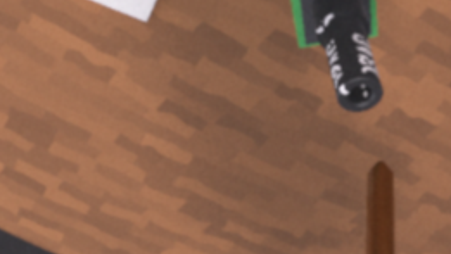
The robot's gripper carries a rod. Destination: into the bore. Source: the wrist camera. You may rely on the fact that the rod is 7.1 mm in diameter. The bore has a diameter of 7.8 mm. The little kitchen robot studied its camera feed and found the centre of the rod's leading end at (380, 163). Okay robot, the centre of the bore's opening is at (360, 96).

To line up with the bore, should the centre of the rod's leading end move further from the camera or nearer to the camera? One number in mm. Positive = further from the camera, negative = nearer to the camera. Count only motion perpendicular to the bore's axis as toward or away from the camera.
7.9

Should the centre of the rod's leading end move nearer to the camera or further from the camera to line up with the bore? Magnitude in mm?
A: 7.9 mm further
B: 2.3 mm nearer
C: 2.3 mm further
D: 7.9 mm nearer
A

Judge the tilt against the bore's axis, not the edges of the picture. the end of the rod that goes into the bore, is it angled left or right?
right

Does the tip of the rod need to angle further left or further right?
Further left
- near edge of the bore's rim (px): (358, 87)

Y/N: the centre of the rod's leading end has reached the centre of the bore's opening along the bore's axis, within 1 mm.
no
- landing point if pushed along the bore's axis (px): (357, 77)
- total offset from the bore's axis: 8.0 mm
